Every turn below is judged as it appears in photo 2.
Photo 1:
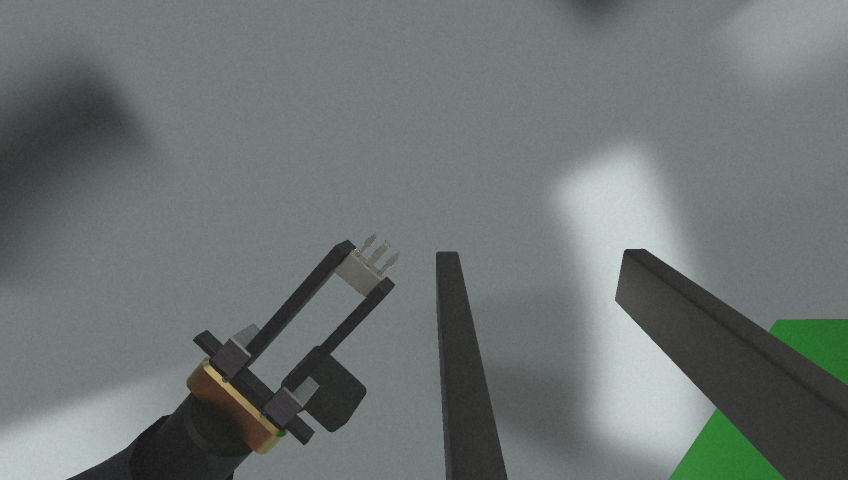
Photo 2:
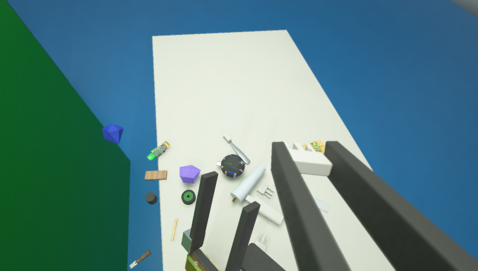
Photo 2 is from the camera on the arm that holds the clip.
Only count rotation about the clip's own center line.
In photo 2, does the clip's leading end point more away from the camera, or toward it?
Away
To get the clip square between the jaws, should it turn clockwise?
No
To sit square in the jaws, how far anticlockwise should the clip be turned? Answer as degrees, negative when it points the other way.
8
